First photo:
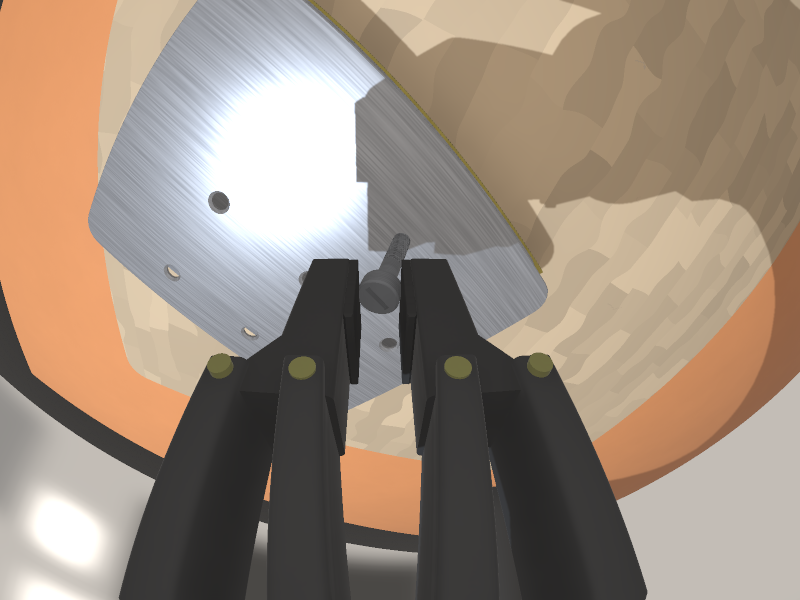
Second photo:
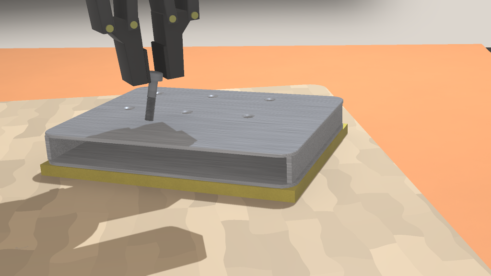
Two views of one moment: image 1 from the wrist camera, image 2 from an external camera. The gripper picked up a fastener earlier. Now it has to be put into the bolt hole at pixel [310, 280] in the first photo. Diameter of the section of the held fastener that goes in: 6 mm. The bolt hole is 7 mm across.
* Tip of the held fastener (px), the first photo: (401, 240)
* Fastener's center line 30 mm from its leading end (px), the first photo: (379, 294)
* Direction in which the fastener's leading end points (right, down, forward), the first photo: [0.23, -0.60, 0.77]
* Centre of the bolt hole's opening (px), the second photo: (186, 112)
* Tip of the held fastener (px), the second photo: (148, 120)
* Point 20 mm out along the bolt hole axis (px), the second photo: (184, 84)
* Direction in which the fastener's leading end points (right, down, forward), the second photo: [-0.14, 0.97, 0.21]
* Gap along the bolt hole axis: 4.7 mm
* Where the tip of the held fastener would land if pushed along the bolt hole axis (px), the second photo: (149, 127)
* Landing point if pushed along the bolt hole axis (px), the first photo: (401, 233)
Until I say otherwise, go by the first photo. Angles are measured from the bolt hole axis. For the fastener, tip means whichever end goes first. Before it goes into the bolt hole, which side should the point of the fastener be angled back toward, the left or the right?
It should be angled back toward the left.
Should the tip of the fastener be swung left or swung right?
It should be swung left.
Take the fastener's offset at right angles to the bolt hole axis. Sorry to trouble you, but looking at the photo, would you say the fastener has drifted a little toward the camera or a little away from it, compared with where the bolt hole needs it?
toward
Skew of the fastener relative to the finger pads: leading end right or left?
Right
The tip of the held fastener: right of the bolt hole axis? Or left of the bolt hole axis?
Right
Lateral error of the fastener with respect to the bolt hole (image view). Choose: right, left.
Right
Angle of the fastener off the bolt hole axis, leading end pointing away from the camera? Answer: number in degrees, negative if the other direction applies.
-3
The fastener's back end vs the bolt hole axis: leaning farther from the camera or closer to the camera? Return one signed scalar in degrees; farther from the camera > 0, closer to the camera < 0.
3
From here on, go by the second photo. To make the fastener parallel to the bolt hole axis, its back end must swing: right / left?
Left
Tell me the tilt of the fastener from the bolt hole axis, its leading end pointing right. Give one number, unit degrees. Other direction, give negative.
-11
